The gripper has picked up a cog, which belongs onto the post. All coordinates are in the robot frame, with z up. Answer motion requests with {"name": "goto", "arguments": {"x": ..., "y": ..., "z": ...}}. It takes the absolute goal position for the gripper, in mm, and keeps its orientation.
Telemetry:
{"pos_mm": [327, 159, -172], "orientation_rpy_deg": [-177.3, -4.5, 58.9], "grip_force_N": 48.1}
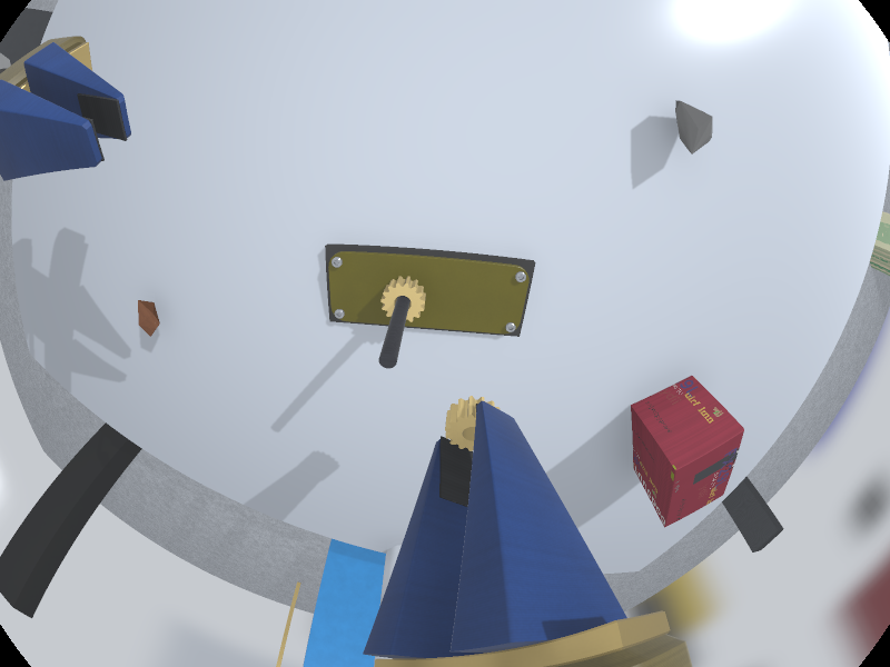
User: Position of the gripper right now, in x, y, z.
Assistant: [327, 159, -172]
